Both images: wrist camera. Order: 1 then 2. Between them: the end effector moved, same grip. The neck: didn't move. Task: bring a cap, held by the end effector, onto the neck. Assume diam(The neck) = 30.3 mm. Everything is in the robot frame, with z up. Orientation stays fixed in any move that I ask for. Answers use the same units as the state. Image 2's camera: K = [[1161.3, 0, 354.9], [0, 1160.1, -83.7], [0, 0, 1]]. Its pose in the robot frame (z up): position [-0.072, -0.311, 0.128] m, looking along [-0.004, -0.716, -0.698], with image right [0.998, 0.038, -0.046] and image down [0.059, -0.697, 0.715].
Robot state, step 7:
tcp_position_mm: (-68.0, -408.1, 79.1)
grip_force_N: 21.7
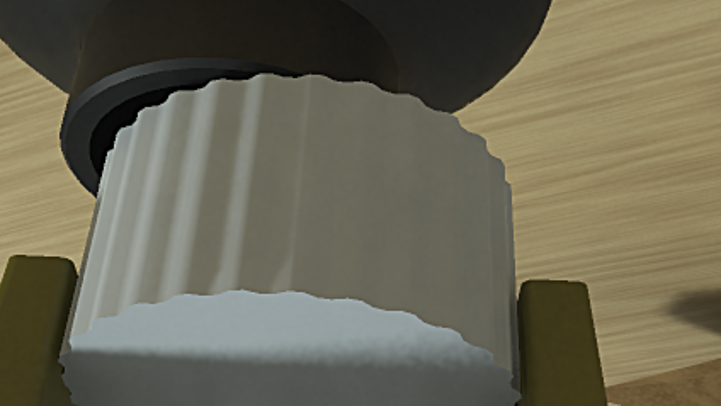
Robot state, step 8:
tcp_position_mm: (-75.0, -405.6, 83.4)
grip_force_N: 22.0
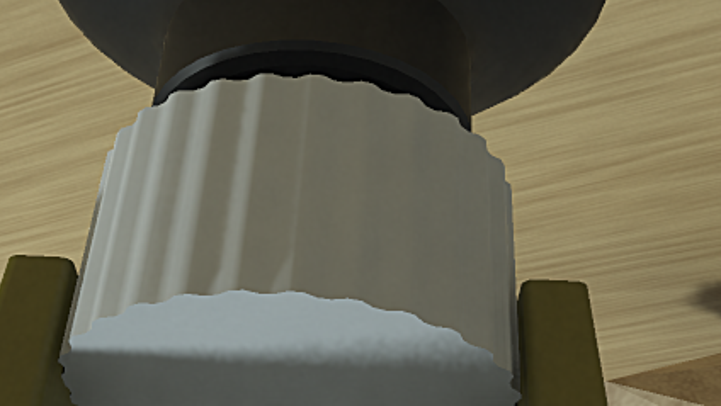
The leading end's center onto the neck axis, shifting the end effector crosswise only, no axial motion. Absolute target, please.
(-75.2, -405.9, 83.4)

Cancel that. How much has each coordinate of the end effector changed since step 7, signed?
(-7.0, 2.5, 4.3)
